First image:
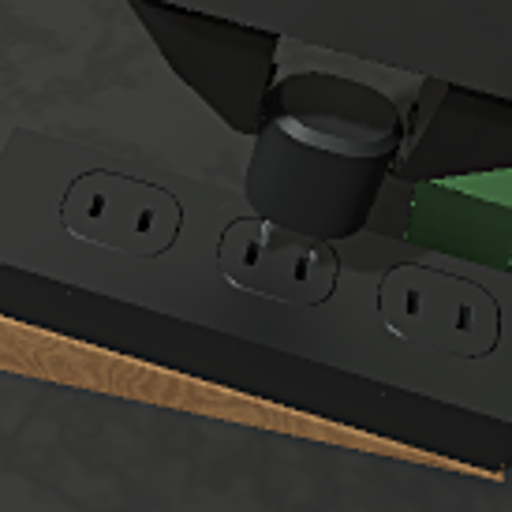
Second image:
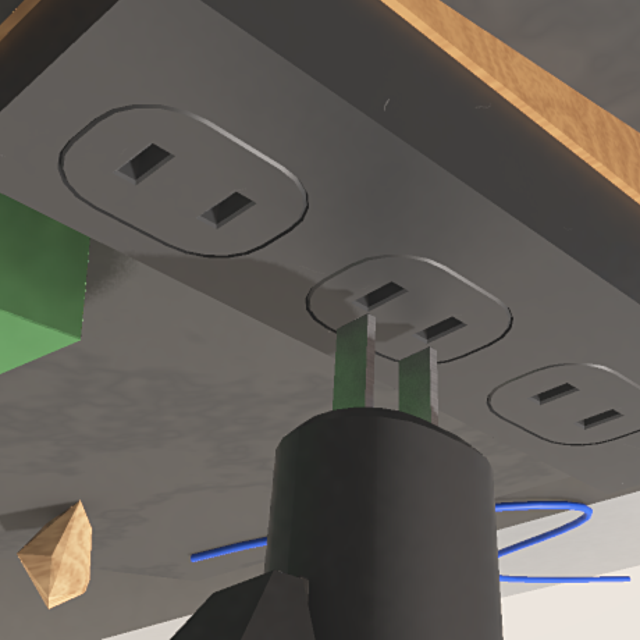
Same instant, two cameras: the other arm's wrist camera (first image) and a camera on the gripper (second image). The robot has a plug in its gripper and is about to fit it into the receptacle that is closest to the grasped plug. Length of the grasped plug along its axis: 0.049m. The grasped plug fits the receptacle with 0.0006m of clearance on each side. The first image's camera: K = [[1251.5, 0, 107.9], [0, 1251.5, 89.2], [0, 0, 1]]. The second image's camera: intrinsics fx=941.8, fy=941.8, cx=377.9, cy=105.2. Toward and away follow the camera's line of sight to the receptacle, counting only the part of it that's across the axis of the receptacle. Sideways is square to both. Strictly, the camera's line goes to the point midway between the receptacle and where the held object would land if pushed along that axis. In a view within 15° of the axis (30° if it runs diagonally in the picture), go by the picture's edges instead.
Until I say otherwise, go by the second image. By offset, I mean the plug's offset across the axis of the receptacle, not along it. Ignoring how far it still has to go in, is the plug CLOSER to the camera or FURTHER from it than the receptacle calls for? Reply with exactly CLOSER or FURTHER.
FURTHER
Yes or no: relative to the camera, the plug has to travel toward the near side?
Yes
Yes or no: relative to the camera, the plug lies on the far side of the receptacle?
Yes
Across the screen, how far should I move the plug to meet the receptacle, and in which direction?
3.3 mm to the right
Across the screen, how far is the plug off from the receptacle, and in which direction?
3.3 mm to the left
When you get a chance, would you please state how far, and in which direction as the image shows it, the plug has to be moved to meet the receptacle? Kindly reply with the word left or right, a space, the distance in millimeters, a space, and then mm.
right 3.3 mm
